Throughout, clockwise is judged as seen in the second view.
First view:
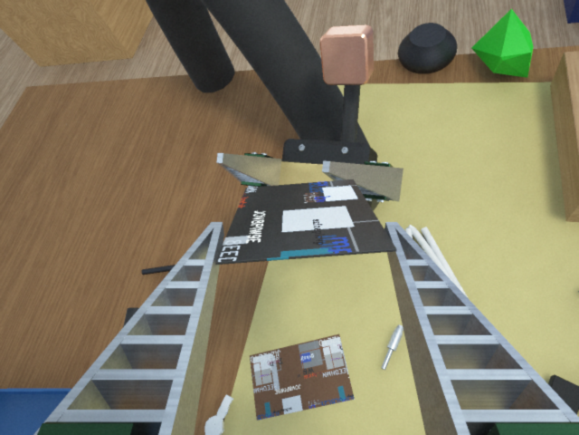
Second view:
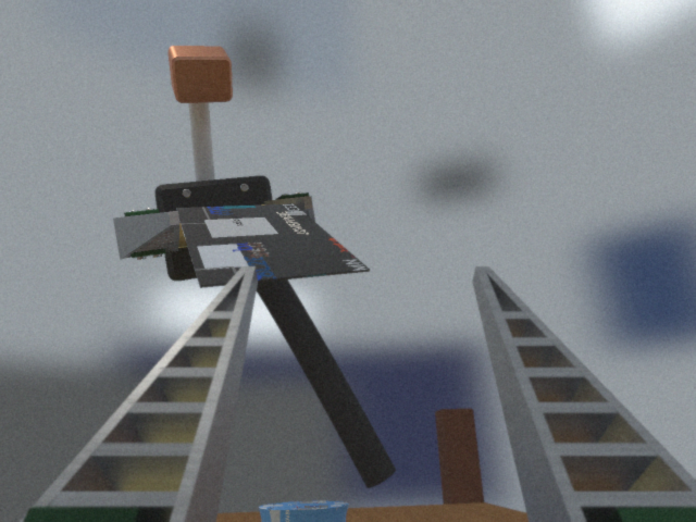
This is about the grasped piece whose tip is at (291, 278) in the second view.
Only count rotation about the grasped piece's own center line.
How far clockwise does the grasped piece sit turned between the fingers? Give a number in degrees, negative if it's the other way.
5
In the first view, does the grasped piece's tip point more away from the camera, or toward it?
away
